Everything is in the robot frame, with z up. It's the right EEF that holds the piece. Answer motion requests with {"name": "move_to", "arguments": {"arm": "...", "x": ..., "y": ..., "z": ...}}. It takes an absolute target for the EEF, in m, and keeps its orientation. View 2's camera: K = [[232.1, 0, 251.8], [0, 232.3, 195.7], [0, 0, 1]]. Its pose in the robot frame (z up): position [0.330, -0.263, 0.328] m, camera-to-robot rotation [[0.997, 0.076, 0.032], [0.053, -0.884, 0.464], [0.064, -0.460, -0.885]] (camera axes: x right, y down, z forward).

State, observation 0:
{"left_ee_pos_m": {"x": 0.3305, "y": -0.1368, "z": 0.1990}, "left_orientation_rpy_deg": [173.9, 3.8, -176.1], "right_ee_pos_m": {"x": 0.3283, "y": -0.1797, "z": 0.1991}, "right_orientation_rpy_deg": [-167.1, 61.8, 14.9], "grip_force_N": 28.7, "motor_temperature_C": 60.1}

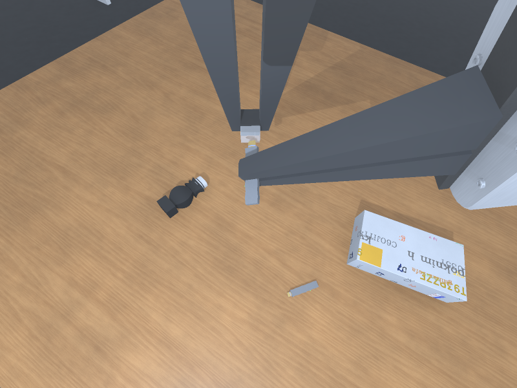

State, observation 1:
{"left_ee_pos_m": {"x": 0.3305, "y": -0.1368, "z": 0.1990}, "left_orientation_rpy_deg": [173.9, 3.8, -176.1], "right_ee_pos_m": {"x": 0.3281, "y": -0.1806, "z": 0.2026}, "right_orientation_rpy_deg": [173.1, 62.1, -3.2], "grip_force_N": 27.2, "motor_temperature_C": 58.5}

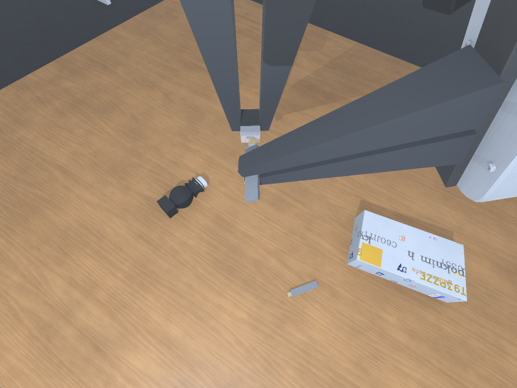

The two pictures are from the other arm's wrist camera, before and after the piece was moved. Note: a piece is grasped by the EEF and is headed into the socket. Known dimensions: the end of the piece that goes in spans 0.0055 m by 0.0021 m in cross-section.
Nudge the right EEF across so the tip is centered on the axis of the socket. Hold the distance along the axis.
{"name": "move_to", "arguments": {"arm": "right", "x": 0.3272, "y": -0.1807, "z": 0.2012}}

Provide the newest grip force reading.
27.2 N
